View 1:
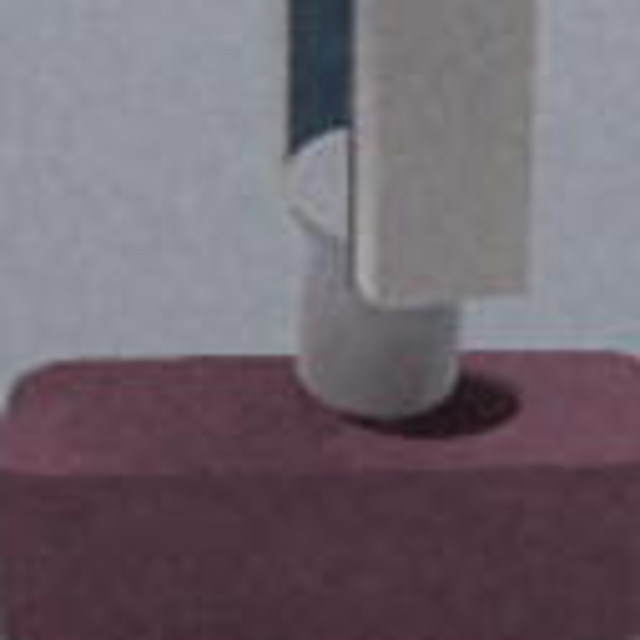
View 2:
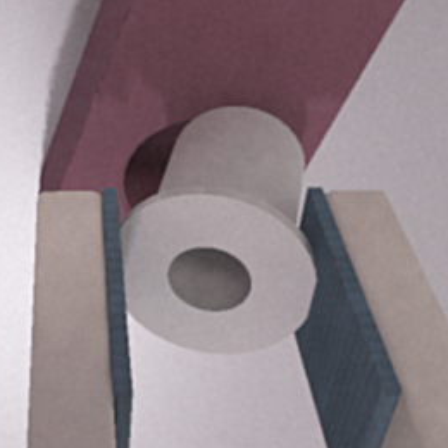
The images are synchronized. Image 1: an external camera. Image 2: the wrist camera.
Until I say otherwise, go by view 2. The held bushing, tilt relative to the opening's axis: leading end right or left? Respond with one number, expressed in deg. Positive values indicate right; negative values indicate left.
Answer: 16
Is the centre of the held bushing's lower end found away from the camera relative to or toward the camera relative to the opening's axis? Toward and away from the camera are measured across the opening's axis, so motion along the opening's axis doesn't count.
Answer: Toward
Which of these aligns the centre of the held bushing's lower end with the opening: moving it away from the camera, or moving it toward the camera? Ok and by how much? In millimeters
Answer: Away, 3.5 mm
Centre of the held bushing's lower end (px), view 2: [237, 164]
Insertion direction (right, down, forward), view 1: [0.00, 0.96, 0.30]
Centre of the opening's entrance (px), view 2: [190, 183]
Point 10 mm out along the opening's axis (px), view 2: [196, 215]
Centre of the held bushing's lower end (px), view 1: [376, 366]
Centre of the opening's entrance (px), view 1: [433, 401]
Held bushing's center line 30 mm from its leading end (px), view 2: [210, 275]
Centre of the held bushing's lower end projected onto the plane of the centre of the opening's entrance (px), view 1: [376, 388]
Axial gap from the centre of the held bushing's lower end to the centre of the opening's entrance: 3.3 mm
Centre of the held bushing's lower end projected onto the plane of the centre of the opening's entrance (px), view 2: [234, 154]
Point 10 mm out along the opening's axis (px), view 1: [432, 335]
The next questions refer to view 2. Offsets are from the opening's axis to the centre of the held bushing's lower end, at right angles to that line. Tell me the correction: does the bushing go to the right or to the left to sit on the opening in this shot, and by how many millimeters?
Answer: To the left, 8.8 millimeters
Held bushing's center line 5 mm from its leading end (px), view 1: [379, 338]
